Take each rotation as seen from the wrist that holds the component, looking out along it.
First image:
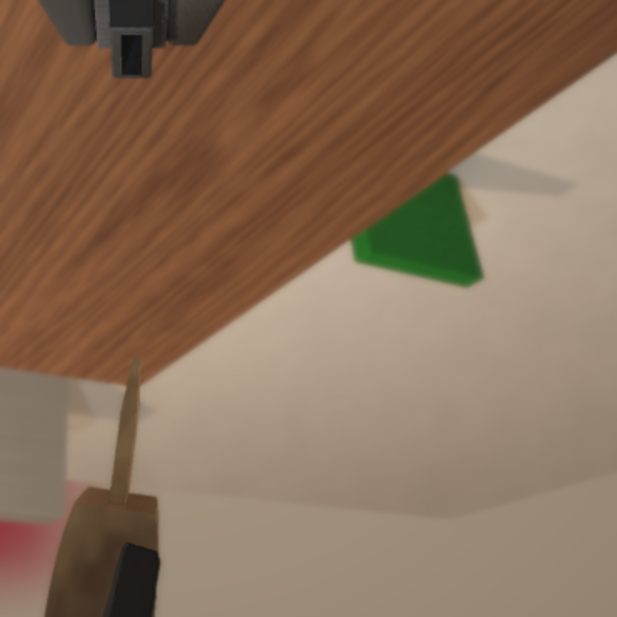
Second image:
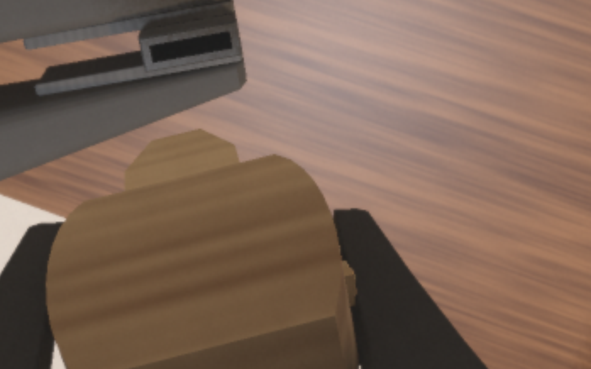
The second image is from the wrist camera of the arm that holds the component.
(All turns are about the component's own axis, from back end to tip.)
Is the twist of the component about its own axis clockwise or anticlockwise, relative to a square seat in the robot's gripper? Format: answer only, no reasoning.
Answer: anticlockwise
